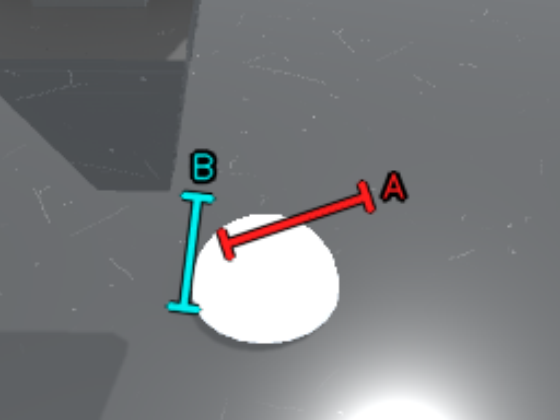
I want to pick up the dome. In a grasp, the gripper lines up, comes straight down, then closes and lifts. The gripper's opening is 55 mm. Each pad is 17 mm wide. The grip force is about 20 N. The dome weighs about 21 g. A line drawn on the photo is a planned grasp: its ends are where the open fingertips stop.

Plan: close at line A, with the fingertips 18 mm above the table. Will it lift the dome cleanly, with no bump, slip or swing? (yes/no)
no
